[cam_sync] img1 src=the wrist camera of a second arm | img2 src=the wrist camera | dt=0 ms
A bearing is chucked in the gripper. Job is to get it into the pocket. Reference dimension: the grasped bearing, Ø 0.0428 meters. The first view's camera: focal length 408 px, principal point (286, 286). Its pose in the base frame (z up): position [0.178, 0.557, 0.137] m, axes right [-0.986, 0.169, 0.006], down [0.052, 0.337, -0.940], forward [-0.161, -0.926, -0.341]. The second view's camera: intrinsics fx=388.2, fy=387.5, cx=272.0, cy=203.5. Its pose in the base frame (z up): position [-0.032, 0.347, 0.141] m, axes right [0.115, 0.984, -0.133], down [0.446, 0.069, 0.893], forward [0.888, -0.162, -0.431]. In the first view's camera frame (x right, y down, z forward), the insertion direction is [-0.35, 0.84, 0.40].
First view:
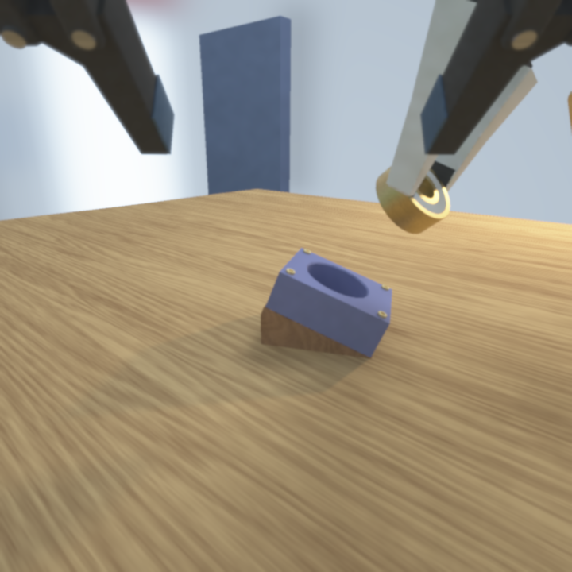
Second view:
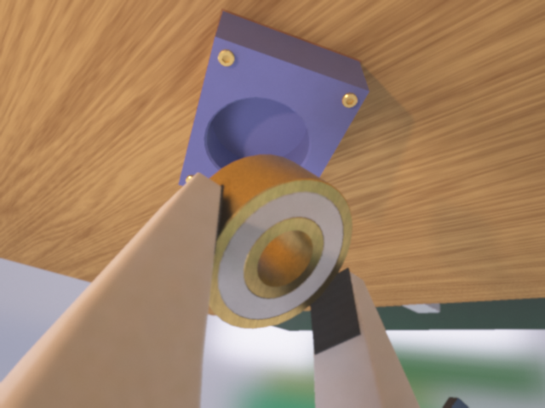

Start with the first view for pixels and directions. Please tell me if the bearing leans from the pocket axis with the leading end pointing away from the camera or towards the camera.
away
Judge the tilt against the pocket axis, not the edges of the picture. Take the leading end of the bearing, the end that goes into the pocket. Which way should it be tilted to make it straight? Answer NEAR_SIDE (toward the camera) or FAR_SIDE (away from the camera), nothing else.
NEAR_SIDE
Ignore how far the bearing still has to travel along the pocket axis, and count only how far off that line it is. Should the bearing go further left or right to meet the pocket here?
left
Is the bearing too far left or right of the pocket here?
right
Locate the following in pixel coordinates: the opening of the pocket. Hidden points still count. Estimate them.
(338, 279)
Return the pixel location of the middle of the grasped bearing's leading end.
(402, 202)
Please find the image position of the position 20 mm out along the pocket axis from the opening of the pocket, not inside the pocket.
(350, 252)
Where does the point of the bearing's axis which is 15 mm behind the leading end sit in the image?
(421, 188)
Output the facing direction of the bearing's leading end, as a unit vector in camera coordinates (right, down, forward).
[-0.53, 0.39, 0.75]
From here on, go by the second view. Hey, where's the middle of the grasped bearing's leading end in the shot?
(253, 226)
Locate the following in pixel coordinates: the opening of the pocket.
(257, 145)
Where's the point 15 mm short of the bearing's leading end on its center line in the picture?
(281, 254)
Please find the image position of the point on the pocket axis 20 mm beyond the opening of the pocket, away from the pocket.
(255, 176)
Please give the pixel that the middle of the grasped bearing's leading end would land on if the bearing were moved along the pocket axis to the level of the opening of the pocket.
(260, 113)
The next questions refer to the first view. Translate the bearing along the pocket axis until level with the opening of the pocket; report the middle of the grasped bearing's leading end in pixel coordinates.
(359, 286)
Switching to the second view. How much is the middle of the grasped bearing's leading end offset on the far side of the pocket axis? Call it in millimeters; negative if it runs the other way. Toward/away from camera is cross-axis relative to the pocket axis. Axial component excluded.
-15.5
